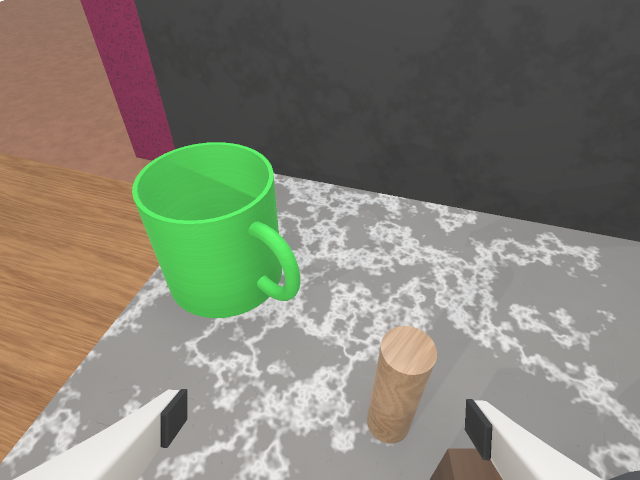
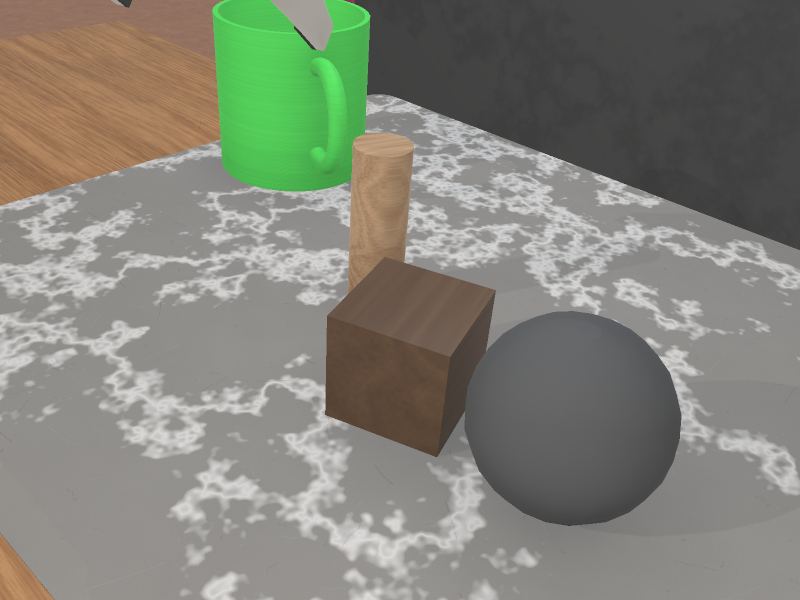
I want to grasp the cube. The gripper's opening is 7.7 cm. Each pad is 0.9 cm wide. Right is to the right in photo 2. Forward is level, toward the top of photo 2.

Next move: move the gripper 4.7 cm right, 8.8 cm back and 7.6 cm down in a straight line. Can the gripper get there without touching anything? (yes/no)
yes
